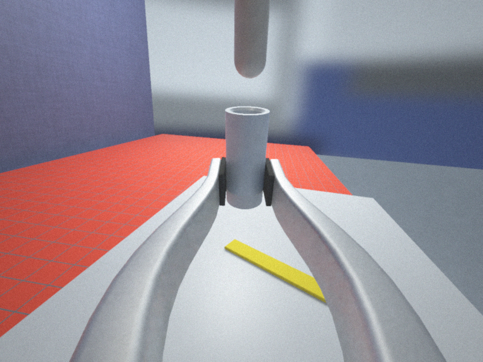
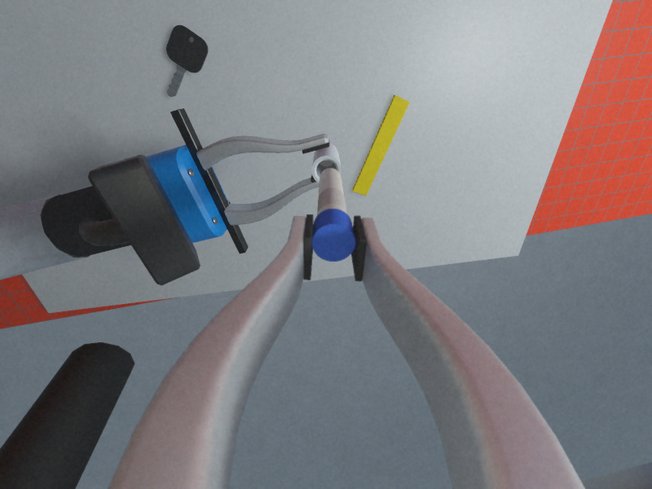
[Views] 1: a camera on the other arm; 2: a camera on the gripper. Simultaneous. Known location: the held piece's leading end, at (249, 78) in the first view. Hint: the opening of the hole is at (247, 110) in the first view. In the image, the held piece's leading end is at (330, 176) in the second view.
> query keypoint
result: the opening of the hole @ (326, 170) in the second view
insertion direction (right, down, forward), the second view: [0.00, -0.49, 0.87]
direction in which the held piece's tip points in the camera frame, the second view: [0.00, -0.49, 0.87]
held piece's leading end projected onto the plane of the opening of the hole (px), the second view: (329, 170)
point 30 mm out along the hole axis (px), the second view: (326, 187)
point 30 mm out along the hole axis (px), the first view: (250, 11)

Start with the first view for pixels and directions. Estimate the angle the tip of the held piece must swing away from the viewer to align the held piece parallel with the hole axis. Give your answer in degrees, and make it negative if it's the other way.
0

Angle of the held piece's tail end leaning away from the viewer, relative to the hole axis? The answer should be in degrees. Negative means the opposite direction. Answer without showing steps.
0

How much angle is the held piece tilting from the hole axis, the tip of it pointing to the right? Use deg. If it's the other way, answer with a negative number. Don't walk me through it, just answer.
0
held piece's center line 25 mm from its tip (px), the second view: (330, 191)
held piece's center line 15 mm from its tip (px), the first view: (251, 27)
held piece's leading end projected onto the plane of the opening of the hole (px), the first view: (248, 109)

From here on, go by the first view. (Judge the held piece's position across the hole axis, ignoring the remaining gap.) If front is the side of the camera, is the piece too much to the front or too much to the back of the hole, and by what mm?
Too much to the back, 2 mm.

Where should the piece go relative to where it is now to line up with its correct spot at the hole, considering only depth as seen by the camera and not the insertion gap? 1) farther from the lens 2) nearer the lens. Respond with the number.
2
